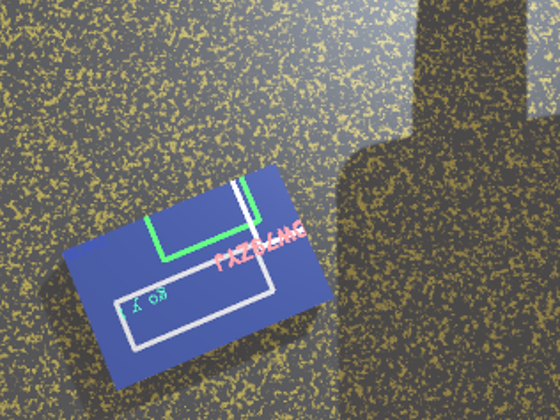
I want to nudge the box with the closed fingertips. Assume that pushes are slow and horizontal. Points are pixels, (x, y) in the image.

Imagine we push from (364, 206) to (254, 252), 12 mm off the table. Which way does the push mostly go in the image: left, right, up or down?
left

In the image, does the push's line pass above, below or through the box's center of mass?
Through it

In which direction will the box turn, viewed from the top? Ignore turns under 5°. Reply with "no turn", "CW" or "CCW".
no turn
